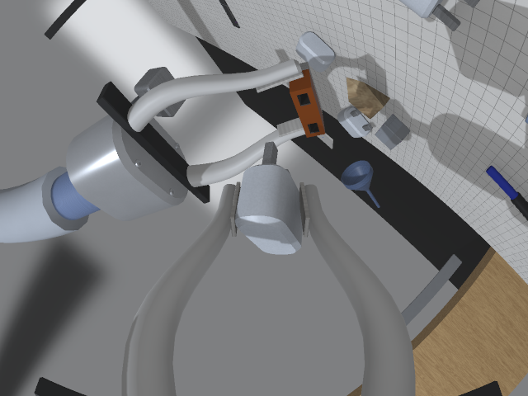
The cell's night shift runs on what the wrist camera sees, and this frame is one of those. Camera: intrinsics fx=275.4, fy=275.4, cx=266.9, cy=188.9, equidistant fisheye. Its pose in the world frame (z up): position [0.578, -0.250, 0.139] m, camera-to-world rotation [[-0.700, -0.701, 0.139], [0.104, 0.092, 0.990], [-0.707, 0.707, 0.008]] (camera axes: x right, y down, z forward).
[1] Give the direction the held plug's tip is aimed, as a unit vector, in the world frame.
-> [0.59, 0.43, -0.68]
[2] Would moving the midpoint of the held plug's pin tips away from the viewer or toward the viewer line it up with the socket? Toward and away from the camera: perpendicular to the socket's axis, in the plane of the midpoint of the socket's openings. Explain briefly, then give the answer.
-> Tip at [279, 159], socket at [309, 114]
Gap along the axis ≈ 25.5 mm
Pushed straight in, it lands at [279, 122]
Its miss has a component of 6.9 px away from the viewer
Scale that way ≈ 1.31 px/mm
Offset = 6.9 / 1.31 = 5.3 mm
Final answer: Toward
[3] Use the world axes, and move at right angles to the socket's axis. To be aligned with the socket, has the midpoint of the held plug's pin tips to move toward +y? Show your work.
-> Move to the right ≈ 16.3 mm, along [-0.69, -0.01, -0.73]
Move away from the viewer ≈ -5.3 mm, along [-0.32, 0.90, 0.29]
y: 16.3 × -0.01 + -5.3 × 0.9 = -4.9 mm
Final answer: No
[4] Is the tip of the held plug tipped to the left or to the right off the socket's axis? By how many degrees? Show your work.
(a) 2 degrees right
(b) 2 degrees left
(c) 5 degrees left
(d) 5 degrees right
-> Tip at [279, 159]
30 mm back along its center line: [272, 214]
If it were straight, that would be at [279, 214]
The difference has a component of 6.2 px to the left
At about 2.29 px/mm, that's 6.2 / 2.29 = 2.7 mm
Its tail end leans asin(2.7 / 30) = 5° that way, so its tip points to the right
Final answer: d
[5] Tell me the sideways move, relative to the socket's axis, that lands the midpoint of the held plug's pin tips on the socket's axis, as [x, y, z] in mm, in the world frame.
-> [-9.5, -4.8, -13.4]
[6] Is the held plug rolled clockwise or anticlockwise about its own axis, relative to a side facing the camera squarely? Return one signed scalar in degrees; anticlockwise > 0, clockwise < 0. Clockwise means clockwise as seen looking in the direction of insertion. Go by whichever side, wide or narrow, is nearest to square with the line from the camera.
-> 23
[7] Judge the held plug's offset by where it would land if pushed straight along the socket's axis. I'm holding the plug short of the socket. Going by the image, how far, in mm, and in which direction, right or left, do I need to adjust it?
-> 16.3 mm, right
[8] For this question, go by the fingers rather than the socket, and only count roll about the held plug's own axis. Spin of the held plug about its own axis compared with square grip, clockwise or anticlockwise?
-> Anticlockwise
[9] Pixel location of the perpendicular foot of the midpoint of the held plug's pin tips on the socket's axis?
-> [312, 151]
